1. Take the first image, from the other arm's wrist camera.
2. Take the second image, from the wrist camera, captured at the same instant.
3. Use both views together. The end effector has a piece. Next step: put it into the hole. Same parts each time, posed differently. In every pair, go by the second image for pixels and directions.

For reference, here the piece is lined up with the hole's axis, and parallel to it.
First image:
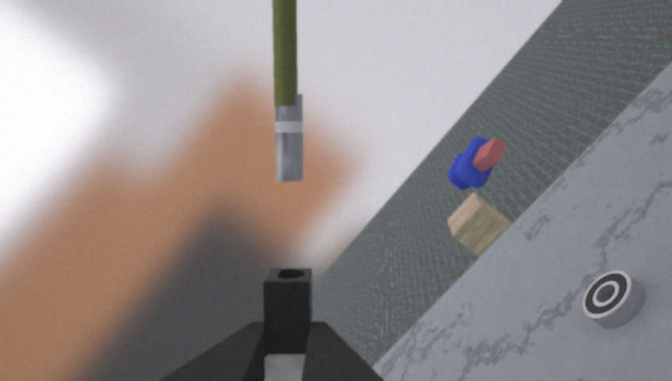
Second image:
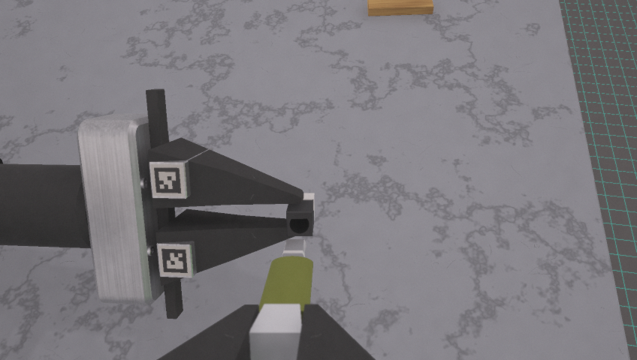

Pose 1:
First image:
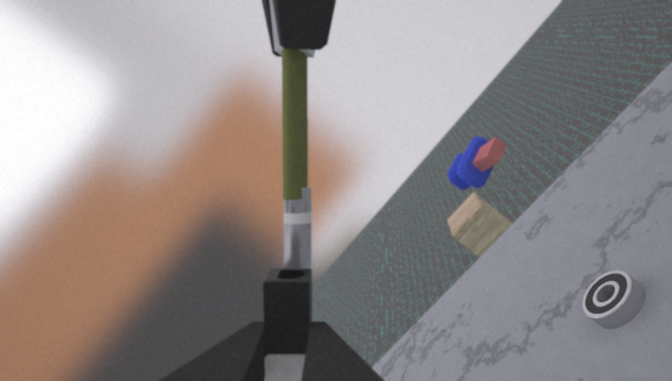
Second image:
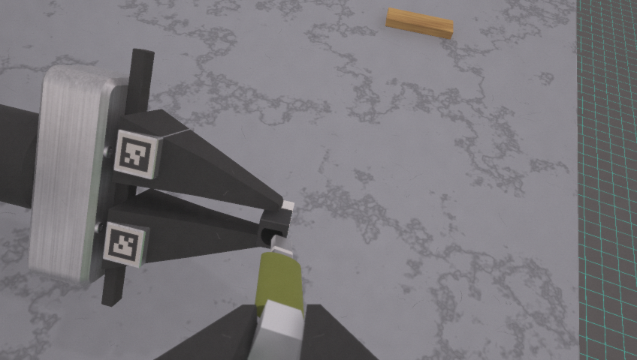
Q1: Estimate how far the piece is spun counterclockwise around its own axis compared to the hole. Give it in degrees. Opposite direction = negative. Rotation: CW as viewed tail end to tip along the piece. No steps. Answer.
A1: -10
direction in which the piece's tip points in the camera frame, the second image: [-0.07, -0.25, 0.96]

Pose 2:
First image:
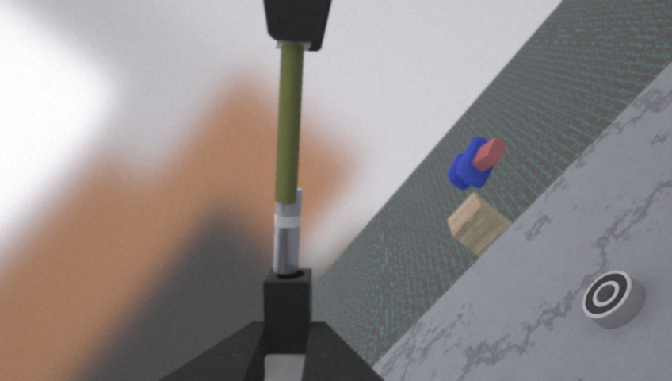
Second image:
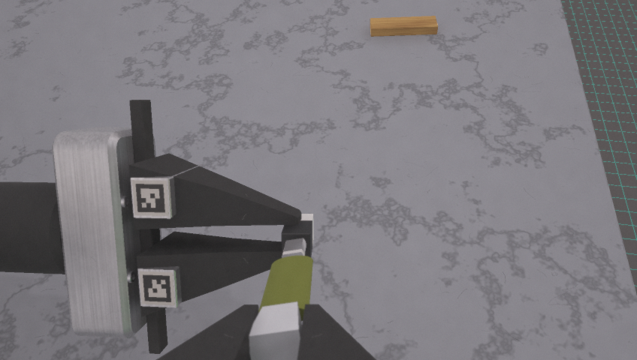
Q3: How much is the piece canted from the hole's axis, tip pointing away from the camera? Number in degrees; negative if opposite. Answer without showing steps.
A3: -3
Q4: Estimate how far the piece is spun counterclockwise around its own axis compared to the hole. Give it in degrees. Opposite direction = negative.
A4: 9
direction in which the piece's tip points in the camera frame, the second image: [0.01, -0.24, 0.97]

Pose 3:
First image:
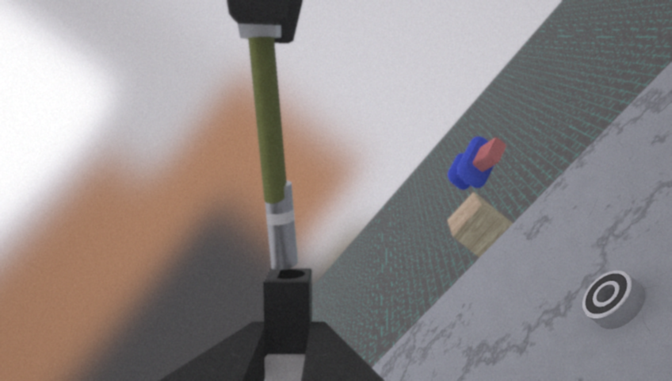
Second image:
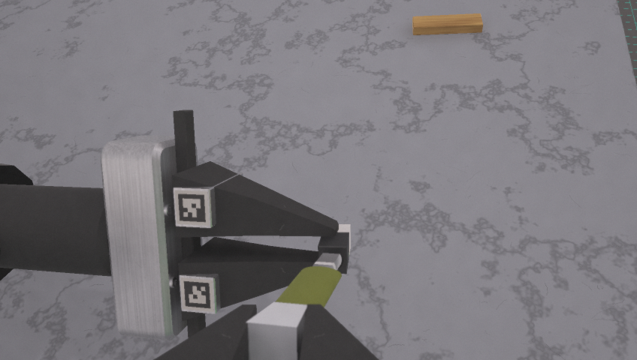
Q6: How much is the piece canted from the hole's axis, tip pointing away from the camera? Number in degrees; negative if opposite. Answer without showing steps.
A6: 2
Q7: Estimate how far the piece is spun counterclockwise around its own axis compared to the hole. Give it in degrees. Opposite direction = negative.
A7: 0
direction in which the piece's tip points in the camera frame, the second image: [0.22, -0.14, 0.97]
